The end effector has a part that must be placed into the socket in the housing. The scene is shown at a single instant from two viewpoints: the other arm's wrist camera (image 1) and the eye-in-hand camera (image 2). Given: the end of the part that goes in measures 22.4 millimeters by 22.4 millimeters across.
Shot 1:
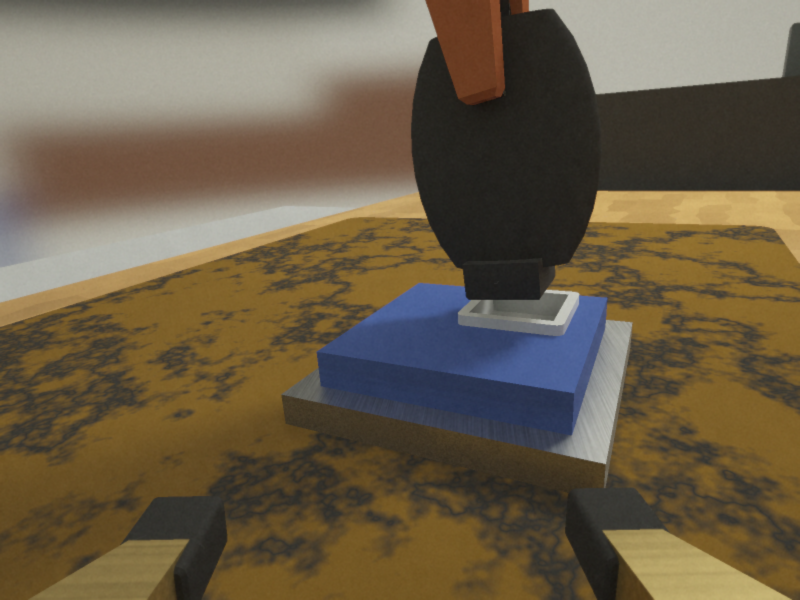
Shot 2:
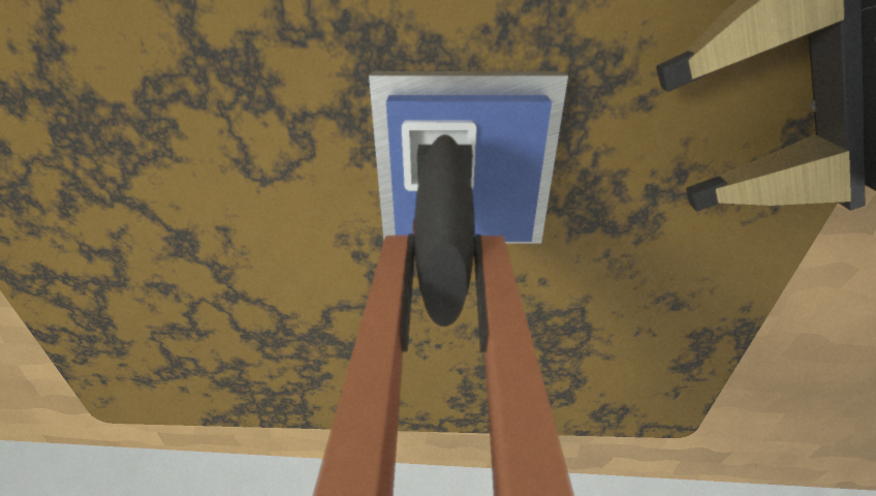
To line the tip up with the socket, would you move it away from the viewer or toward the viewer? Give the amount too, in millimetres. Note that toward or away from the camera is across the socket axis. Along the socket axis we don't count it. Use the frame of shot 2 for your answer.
Toward, 1.9 mm
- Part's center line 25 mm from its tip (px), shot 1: (504, 209)
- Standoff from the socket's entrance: 5.2 mm
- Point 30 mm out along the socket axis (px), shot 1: (521, 208)
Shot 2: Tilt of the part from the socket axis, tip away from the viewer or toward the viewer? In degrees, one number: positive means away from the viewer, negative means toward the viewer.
-5
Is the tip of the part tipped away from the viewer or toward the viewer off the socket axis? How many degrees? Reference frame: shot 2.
Toward, 5°
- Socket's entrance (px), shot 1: (520, 303)
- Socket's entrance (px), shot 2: (438, 158)
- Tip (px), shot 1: (512, 289)
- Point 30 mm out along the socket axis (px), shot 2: (437, 187)
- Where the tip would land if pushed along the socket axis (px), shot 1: (512, 305)
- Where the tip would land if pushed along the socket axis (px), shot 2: (444, 162)
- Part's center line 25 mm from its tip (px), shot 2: (444, 197)
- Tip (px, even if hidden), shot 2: (444, 167)
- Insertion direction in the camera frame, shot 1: [0.06, 0.95, 0.31]
